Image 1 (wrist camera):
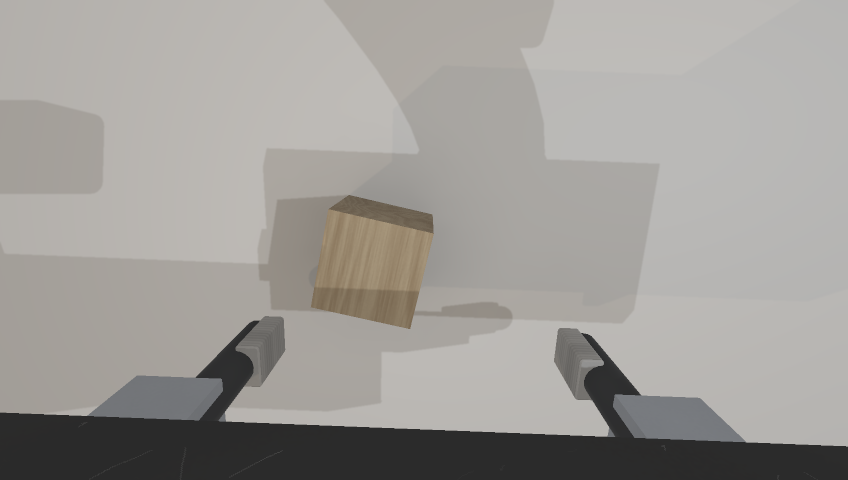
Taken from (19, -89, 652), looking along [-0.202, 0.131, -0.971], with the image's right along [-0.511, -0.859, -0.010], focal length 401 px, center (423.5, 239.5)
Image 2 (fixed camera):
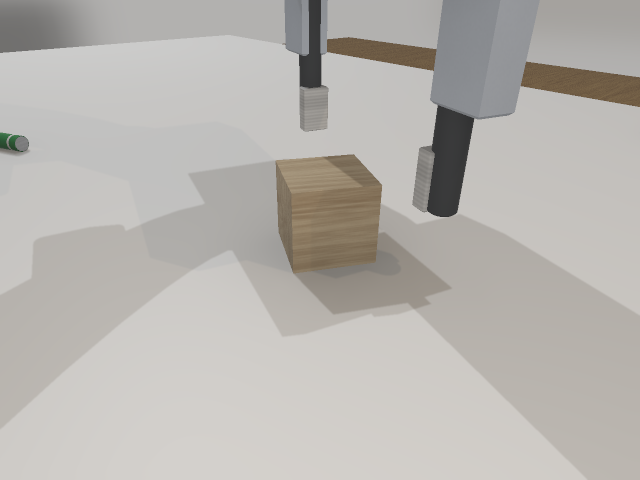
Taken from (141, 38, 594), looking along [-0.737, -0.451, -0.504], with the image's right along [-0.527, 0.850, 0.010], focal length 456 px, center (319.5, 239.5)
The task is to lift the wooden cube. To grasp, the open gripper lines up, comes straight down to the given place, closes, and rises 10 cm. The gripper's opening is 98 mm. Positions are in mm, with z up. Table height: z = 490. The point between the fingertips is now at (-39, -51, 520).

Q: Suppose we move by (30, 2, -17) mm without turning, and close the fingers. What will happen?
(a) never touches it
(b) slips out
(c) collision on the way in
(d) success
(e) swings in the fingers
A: d
